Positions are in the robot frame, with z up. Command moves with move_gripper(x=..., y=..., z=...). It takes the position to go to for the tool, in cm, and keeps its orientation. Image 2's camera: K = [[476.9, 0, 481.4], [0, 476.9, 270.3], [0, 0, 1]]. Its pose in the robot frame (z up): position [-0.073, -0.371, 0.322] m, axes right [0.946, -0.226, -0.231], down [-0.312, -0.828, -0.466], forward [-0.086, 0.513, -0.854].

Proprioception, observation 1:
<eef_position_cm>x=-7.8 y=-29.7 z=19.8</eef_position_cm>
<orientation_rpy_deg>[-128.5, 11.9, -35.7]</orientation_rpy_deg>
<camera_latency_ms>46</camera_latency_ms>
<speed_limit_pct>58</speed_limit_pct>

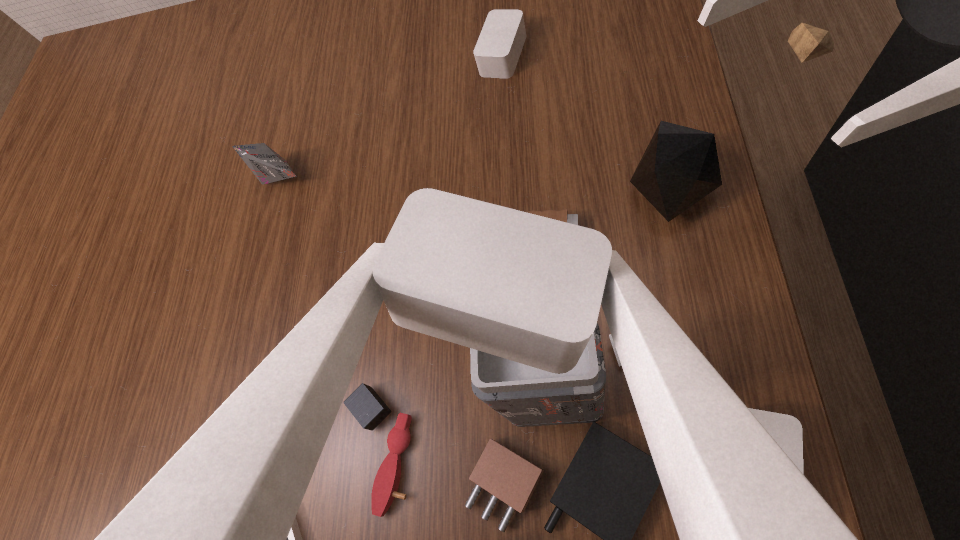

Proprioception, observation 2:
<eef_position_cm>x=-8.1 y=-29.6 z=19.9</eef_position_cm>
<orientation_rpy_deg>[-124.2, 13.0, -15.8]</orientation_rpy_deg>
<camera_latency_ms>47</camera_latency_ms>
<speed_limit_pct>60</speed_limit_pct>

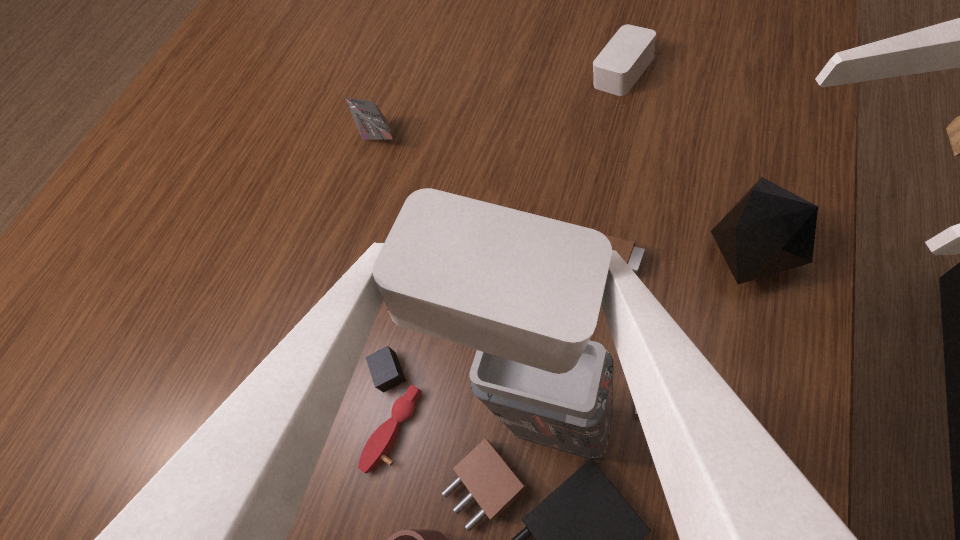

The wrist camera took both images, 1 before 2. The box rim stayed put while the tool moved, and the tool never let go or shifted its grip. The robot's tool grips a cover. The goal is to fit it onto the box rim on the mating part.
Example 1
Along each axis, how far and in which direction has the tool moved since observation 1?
x=-0.3 y=0.1 z=0.1
